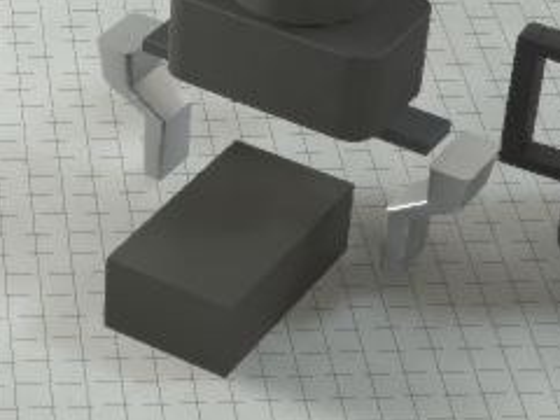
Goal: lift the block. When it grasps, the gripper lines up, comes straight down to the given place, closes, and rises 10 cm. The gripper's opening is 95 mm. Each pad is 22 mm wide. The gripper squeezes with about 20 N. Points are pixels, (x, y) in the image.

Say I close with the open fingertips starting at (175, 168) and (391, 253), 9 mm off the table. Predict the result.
It's held firmly, and lifts cleanly.
